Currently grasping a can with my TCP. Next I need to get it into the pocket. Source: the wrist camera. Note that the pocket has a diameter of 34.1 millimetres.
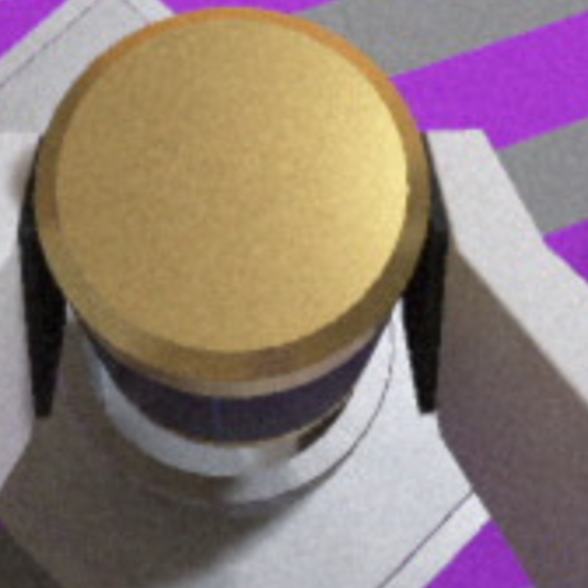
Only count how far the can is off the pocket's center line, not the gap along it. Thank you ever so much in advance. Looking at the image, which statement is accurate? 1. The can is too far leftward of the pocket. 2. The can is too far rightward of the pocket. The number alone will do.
2
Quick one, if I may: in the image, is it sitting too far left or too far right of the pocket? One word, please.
right
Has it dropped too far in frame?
Yes
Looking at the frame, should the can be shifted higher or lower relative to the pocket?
Higher
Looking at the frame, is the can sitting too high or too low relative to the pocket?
Too low
